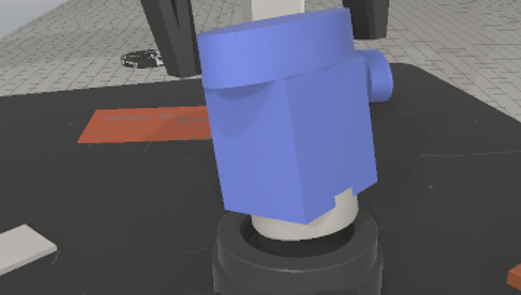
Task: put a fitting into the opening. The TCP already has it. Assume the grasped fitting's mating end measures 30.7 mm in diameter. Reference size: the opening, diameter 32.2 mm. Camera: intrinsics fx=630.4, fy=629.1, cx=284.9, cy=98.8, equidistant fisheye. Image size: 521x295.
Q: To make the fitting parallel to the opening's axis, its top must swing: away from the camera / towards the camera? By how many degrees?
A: towards, 6.7°

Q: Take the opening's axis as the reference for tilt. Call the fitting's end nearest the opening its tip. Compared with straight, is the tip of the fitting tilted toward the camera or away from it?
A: The tip is tilted 6.7° toward the camera.

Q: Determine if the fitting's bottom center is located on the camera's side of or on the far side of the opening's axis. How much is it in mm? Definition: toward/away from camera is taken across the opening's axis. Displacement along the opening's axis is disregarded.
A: camera's side, 3.8 mm

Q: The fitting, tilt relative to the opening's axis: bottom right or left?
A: right

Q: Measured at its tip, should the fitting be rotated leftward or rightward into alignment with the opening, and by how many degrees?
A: Leftward, 7.8°

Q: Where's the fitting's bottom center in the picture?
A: (305, 219)

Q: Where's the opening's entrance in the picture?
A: (297, 227)

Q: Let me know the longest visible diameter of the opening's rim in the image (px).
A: 108 px

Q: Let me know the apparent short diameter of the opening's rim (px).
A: 52 px

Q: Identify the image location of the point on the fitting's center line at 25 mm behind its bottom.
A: (293, 136)

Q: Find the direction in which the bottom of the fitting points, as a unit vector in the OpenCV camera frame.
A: [0.14, 0.97, 0.18]

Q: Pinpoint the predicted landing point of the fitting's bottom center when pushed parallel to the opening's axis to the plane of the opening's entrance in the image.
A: (305, 233)

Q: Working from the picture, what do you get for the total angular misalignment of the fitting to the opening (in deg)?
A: 10.3°
